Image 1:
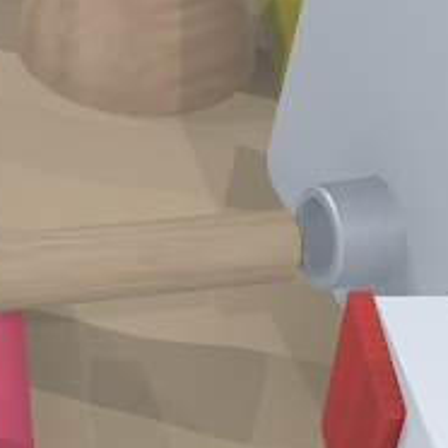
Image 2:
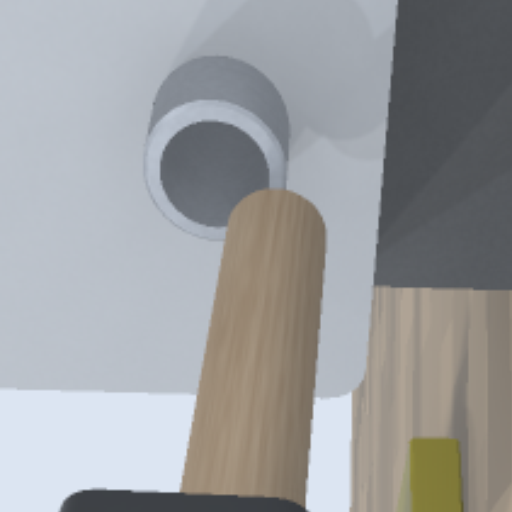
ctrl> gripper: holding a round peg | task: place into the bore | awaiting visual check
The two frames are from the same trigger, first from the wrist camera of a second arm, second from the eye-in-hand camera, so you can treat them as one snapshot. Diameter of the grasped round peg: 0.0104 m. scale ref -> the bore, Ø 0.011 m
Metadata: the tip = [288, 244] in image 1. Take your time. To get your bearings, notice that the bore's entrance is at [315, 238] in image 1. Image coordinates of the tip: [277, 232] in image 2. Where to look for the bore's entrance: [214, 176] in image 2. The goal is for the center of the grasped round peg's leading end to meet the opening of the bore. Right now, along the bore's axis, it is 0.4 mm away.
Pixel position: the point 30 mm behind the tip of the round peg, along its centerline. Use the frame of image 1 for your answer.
[87, 264]
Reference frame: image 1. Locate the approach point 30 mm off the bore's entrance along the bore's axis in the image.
[104, 268]
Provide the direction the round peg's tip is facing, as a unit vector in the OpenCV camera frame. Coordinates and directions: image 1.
[0.96, -0.12, 0.23]
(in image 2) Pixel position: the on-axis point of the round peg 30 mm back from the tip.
[251, 433]
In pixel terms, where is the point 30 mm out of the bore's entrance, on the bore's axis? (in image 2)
[190, 372]
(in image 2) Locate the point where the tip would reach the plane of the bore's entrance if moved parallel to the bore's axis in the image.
[277, 230]
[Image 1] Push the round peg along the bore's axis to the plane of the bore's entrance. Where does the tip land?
[291, 244]
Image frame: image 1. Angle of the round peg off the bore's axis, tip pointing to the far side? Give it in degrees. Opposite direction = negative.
1.2
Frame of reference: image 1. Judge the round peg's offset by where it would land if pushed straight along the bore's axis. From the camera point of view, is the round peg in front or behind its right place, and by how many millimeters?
Behind, 8 mm
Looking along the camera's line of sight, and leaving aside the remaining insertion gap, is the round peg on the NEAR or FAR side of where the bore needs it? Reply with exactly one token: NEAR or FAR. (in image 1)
FAR
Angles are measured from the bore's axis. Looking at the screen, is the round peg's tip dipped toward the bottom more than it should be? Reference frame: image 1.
Yes
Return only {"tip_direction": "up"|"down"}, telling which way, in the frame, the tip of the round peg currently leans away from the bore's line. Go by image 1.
{"tip_direction": "down"}
